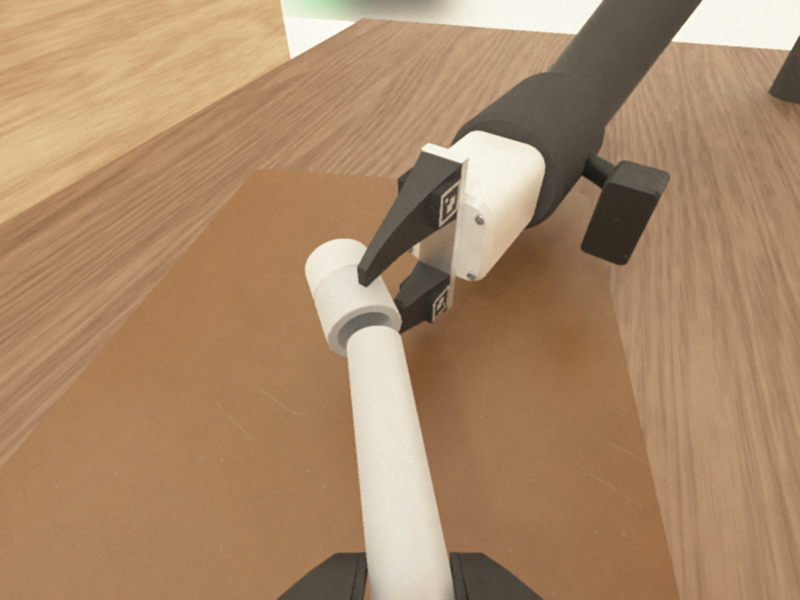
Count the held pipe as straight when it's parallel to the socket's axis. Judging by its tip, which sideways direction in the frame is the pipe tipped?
Right

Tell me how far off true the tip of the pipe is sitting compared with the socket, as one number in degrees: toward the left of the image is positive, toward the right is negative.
-11°

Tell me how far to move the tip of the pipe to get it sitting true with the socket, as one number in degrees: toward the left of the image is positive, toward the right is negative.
11°

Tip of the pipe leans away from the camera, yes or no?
Yes

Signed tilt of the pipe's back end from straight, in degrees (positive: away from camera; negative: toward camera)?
-4°

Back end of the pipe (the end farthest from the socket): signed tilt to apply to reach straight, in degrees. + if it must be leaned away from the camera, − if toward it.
4°

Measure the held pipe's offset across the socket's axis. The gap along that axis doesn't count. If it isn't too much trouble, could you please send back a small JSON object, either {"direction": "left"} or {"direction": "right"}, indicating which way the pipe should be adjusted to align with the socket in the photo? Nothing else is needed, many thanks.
{"direction": "left"}

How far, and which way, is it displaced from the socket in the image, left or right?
1.4 mm right

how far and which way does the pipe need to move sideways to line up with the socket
1.4 mm left

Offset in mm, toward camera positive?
4.2 mm
